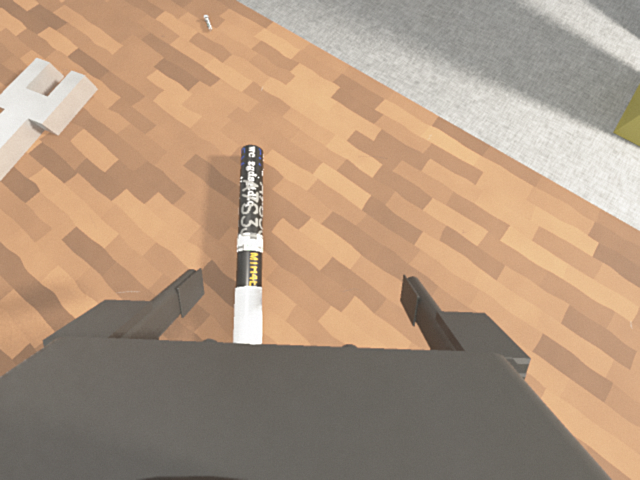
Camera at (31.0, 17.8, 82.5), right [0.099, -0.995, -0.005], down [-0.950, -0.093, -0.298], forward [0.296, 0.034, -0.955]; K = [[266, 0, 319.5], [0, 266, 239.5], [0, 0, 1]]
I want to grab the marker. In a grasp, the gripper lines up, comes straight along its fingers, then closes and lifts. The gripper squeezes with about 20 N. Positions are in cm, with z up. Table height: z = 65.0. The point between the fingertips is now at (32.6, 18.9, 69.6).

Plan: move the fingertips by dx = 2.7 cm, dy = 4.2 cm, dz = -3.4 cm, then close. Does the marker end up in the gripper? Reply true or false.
true
